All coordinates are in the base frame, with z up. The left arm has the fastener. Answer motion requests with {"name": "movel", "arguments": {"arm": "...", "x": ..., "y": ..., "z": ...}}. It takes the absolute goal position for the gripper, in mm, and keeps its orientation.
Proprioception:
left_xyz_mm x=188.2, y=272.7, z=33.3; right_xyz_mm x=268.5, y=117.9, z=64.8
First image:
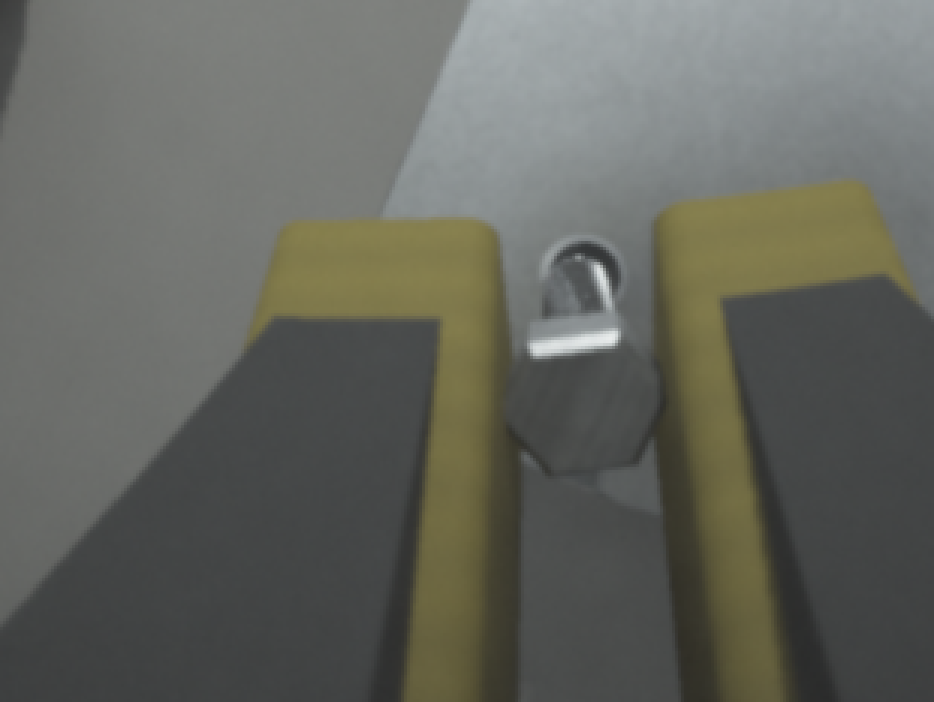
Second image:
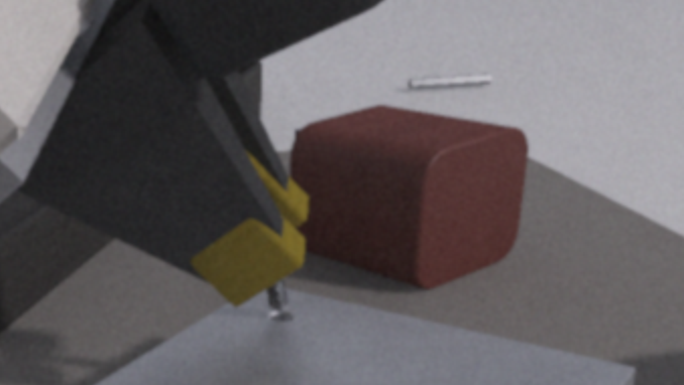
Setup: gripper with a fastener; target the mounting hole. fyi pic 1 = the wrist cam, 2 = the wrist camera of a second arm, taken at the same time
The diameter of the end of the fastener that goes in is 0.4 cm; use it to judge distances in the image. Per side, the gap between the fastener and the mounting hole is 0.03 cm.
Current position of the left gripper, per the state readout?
x=188.2, y=272.7, z=33.3
